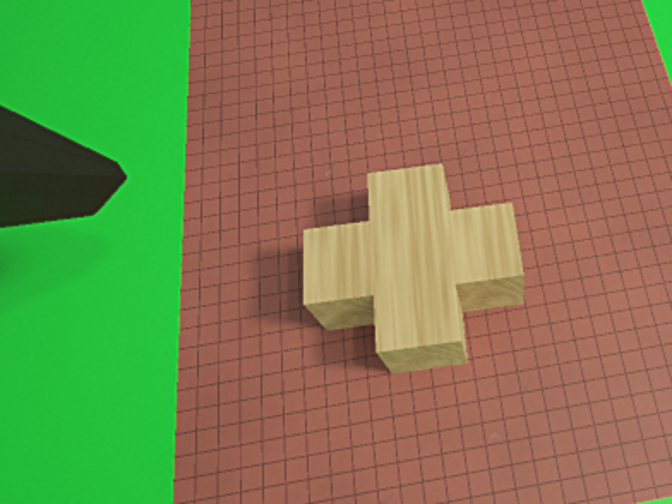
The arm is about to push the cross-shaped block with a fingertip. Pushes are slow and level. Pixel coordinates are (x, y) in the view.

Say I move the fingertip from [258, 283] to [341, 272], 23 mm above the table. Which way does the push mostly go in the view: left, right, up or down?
right

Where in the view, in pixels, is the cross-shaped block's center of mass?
[417, 268]

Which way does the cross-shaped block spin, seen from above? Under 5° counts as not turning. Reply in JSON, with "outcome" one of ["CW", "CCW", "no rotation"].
{"outcome": "no rotation"}
